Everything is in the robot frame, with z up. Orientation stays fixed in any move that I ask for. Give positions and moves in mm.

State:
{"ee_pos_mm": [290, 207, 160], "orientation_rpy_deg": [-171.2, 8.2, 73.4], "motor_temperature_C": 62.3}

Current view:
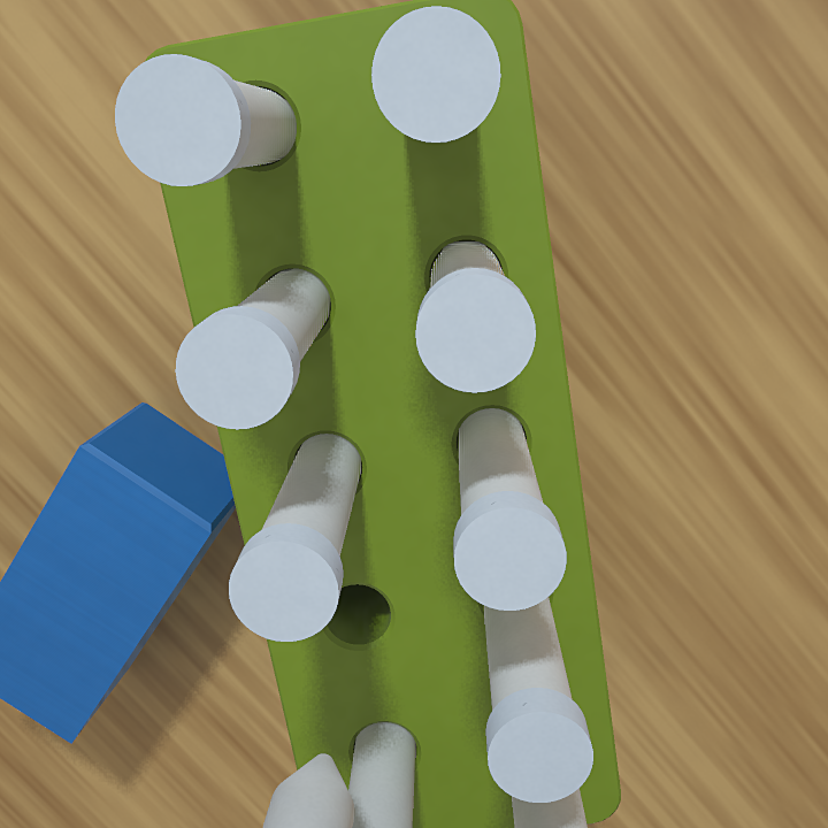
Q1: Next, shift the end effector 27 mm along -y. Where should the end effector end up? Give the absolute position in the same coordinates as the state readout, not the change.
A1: [290, 180, 160]
